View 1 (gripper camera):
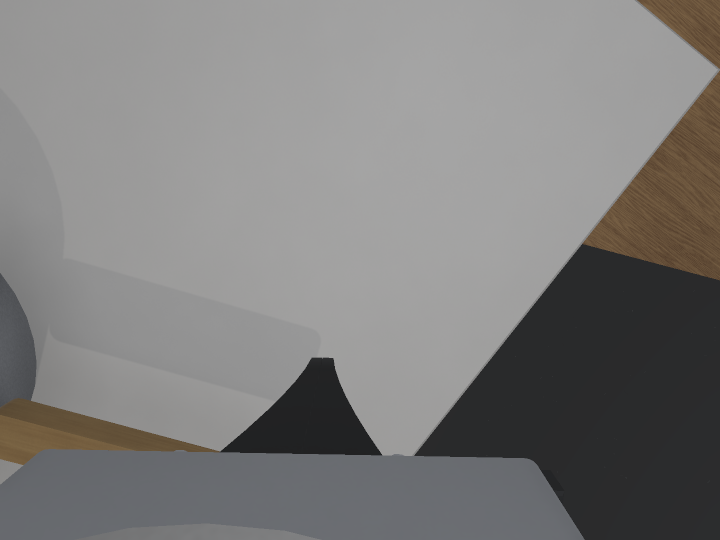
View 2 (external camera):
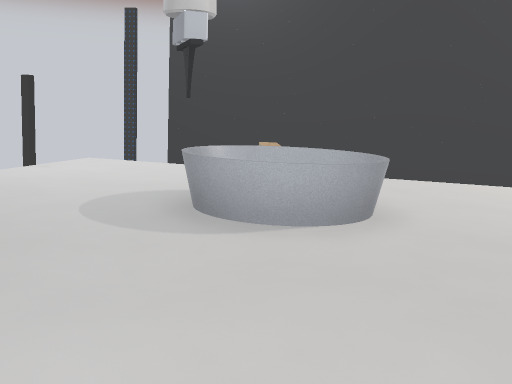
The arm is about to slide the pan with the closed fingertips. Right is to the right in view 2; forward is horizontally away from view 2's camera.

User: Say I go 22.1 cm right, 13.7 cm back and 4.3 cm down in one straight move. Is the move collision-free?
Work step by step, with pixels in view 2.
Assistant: Path of the gripper's tip: (188, 98) to (399, 149)
Height above the table: 9.0 cm to 4.7 cm
Nothing is in the way.
Answer: Yes.
